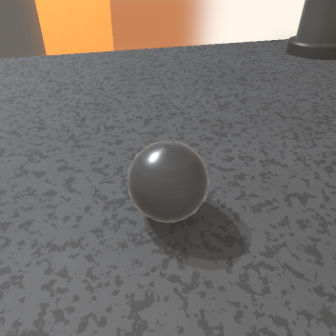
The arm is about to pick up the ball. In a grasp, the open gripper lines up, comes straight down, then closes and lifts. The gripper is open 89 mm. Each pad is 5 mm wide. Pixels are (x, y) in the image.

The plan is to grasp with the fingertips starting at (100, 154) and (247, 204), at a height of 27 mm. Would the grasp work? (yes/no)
yes
